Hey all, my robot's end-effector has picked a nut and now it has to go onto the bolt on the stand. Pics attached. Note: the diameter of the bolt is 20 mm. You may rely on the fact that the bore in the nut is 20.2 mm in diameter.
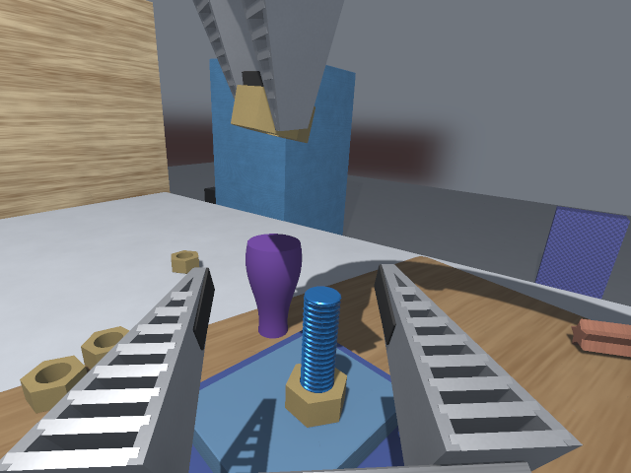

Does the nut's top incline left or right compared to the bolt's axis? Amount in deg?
11 degrees right
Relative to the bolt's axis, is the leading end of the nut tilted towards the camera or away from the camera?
towards
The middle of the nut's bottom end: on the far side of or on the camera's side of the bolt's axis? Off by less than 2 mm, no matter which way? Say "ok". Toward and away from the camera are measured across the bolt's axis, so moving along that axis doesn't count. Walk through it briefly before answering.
Leading end at [270, 134], bolt at [322, 294]
Gap along the axis ≈ 78.9 mm
Pushed straight on, it lands at [269, 285]
Its miss has a component of 7.4 px away from the camera
Scale that way ≈ 0.88 px/mm
Offset = 7.4 / 0.88 = 8.4 mm
Final answer: far side
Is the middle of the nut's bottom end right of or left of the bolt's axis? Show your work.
Leading end at [270, 134], bolt at [322, 294]
Gap along the axis ≈ 78.9 mm
Pushed straight on, it lands at [269, 285]
Its miss has a component of 53.5 px left
Scale that way ≈ 1.87 px/mm
Offset = 53.5 / 1.87 = 28.6 mm
Final answer: left
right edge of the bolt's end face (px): [339, 294]
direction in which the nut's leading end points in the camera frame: [-0.23, 0.94, 0.23]
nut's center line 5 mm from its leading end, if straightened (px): [270, 122]
